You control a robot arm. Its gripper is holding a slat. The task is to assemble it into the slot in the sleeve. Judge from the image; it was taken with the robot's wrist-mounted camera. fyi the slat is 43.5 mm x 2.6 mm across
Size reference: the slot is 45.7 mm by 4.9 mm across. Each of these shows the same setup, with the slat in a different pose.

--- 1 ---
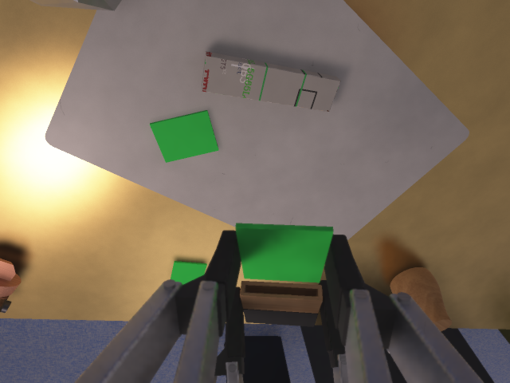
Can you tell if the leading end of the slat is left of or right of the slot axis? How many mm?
0.0 mm

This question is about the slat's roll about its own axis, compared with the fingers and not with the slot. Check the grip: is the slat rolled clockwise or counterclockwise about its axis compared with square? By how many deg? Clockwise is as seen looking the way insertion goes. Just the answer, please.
0°

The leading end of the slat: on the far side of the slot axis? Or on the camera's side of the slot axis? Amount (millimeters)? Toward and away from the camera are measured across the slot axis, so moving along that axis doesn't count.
0.0 mm

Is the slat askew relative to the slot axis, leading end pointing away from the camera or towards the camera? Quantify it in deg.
0°

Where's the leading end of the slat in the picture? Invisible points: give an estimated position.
(281,278)

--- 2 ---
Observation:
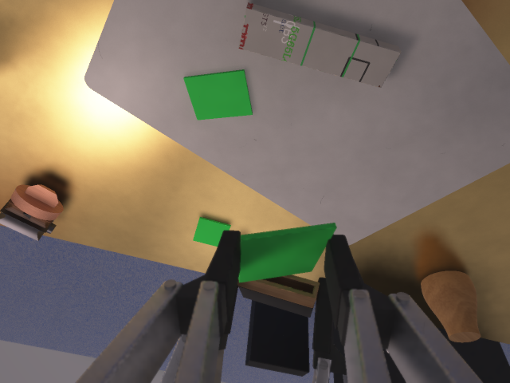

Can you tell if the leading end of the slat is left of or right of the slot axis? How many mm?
right, 0.4 mm

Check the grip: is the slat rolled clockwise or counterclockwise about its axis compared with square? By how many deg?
counterclockwise, 14°

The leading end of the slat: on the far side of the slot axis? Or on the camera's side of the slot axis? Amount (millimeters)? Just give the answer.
far side, 1.0 mm

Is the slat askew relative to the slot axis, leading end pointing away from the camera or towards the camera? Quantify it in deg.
towards, 2°

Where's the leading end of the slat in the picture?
(275,275)

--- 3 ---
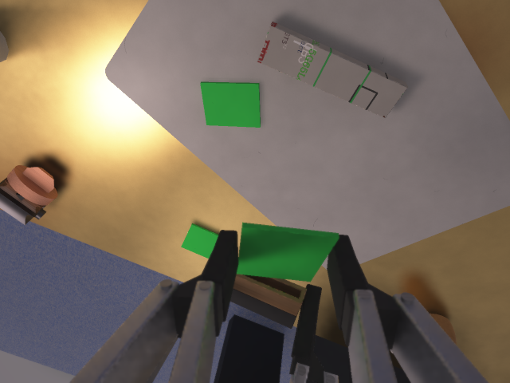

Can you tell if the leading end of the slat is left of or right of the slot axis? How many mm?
right, 5.5 mm

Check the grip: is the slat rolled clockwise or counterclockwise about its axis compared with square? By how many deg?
0°

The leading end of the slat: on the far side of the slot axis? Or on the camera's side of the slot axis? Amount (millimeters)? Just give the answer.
far side, 1.0 mm

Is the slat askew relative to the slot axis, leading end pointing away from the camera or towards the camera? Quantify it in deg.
away, 1°

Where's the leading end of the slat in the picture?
(273,275)

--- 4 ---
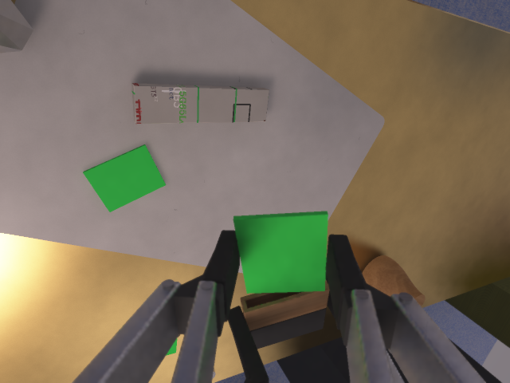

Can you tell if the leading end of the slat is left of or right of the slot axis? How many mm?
right, 0.2 mm

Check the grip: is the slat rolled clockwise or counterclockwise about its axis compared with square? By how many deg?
counterclockwise, 3°

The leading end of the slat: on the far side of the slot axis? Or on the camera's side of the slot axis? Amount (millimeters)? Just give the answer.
camera's side, 0.4 mm

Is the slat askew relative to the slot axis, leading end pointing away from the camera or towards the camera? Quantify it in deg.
towards, 8°

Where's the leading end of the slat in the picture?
(285,290)

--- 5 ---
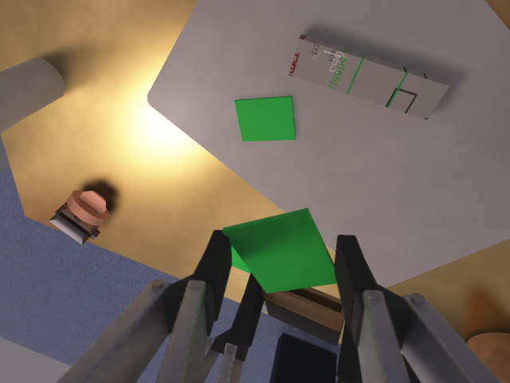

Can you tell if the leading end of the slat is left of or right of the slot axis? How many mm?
left, 0.3 mm

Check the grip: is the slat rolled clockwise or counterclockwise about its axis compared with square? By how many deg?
clockwise, 2°

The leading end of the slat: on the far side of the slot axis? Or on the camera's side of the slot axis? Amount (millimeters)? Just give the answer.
far side, 0.1 mm

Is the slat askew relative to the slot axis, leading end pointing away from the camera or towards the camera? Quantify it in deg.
towards, 10°

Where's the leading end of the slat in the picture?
(302,286)

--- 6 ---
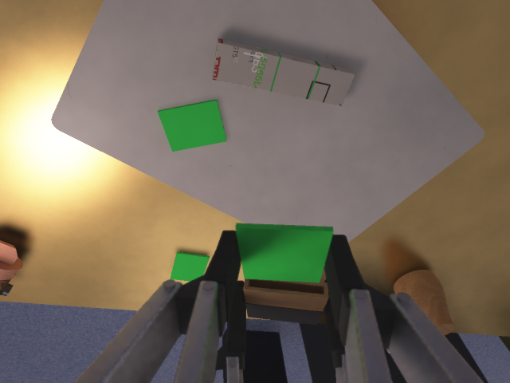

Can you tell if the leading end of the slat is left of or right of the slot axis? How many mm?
left, 3.0 mm

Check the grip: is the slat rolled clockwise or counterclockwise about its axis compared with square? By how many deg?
0°

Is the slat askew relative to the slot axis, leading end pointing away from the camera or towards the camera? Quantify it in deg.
towards, 1°

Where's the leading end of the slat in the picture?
(281,278)

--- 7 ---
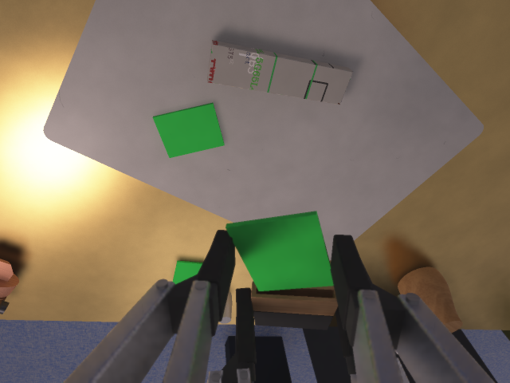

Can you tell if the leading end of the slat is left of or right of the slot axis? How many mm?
right, 0.3 mm

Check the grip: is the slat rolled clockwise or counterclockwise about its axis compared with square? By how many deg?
clockwise, 1°

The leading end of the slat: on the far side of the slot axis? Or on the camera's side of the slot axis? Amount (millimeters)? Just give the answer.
camera's side, 0.3 mm

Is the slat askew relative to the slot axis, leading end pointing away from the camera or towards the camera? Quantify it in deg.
towards, 8°

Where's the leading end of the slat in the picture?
(295,286)

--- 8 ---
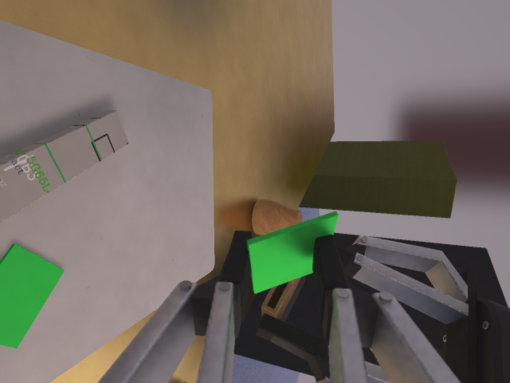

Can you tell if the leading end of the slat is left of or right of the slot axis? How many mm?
right, 1.0 mm

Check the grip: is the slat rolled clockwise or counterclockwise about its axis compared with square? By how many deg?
counterclockwise, 24°

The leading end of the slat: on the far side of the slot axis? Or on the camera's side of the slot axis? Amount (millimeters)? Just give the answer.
camera's side, 7.7 mm

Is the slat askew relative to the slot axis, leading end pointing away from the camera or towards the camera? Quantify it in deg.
0°

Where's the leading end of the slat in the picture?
(289,279)
